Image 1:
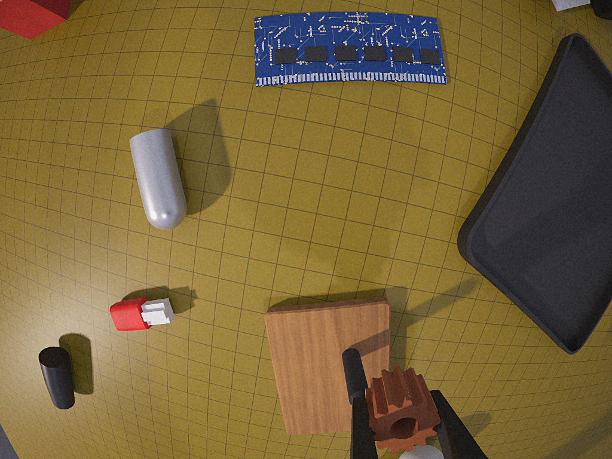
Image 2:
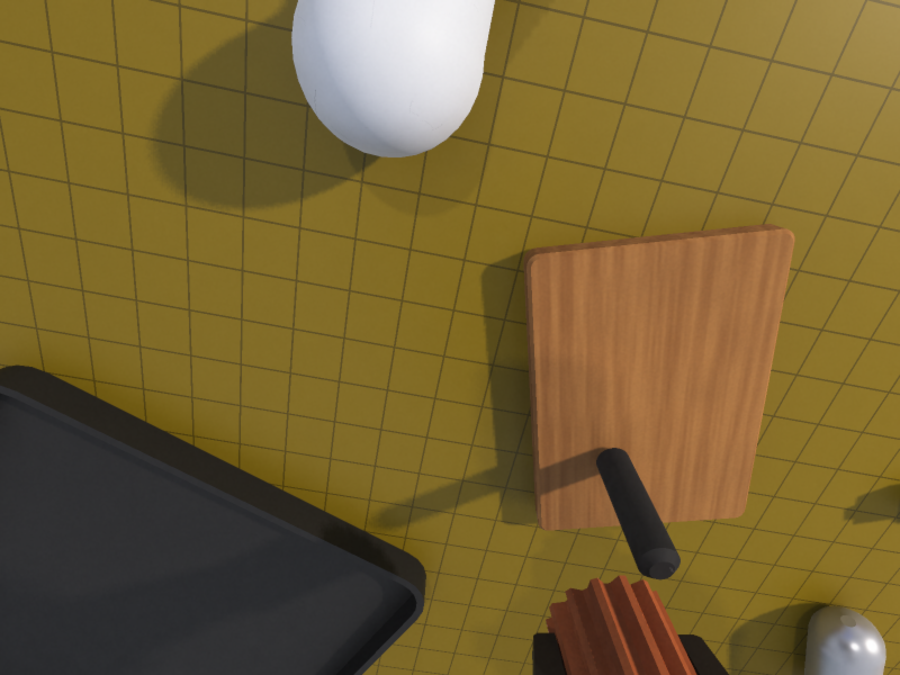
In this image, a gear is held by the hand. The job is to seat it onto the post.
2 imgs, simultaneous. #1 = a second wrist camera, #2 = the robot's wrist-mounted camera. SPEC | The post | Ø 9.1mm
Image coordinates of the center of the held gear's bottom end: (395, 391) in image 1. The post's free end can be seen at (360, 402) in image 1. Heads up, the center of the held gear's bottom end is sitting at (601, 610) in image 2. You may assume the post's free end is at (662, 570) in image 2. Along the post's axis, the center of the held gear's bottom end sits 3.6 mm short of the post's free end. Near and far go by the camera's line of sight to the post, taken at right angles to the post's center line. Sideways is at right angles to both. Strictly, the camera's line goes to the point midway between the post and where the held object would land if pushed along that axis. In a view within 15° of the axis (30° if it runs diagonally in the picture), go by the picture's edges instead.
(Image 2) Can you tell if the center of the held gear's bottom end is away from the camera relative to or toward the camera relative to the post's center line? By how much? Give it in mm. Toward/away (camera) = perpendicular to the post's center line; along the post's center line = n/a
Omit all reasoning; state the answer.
away, 2.3 mm

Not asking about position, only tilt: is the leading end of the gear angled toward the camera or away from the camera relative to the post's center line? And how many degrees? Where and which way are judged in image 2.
toward, 8°

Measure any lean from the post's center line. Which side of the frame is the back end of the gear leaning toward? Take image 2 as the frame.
Right

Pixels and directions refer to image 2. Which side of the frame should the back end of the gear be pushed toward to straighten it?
Left

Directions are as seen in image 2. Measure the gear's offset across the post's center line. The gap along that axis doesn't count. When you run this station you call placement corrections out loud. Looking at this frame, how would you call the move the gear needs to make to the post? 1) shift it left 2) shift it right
2
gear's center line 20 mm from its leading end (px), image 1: (403, 423)
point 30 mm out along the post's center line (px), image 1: (371, 458)
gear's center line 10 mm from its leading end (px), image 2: (620, 662)
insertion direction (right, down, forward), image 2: [0.02, -0.41, 0.91]
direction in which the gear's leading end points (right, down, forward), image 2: [-0.09, -0.50, 0.86]
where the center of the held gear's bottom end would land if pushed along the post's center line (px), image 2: (597, 595)
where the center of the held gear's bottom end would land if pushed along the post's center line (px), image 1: (393, 386)

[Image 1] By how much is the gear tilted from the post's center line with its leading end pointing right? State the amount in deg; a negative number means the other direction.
4

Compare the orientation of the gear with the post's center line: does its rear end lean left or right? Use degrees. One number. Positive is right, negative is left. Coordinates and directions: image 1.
-4
